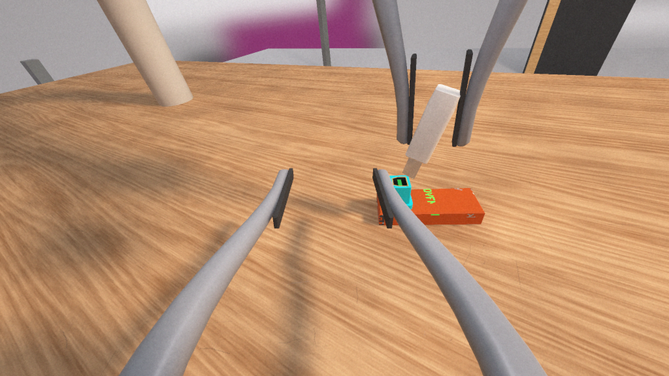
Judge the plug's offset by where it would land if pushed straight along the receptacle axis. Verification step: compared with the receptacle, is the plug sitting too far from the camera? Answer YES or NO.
NO
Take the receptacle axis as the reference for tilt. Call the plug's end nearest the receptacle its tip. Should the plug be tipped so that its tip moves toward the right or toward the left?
Its tip should move toward the right.
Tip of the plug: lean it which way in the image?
Right
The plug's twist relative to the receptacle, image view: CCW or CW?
CW
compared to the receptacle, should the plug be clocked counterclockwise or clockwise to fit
counterclockwise
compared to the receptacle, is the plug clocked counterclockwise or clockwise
clockwise
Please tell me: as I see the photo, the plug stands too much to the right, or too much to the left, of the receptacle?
Too much to the right
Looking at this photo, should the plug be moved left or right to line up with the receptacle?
It should be moved left.
